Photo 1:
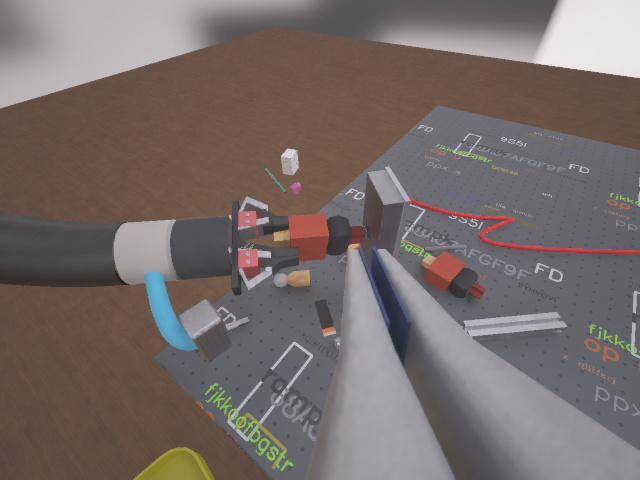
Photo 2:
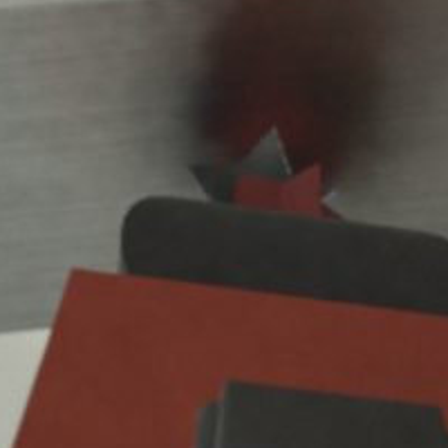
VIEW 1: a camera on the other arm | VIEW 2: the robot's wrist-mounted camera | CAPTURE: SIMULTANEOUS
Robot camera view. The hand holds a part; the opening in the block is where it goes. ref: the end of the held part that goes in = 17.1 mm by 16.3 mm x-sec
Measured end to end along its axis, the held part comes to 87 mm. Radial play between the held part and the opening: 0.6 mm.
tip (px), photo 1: (363, 234)
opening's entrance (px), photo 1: (367, 230)
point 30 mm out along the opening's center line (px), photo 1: (337, 235)
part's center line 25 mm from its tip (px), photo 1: (338, 236)
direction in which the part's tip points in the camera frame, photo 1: [0.99, -0.08, 0.14]
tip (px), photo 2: (288, 211)
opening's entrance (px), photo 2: (257, 200)
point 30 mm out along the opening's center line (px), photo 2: (264, 323)
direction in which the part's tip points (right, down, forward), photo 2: [0.00, -0.55, 0.83]
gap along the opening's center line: 4 mm
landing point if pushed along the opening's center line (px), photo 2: (287, 196)
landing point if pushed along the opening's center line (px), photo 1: (367, 233)
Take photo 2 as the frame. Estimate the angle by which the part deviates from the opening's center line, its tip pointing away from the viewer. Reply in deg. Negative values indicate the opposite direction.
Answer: -1.4
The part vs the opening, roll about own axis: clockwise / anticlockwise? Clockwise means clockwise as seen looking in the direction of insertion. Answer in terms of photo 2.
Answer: clockwise
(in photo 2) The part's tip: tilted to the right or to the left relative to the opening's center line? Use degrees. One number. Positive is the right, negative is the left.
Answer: 4.2
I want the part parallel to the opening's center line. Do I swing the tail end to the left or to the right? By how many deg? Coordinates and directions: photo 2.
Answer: right, 4.2 deg
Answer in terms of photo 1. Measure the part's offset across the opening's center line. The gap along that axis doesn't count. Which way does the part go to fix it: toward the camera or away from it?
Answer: Toward the camera, 3 mm.
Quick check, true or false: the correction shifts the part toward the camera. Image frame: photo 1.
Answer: True
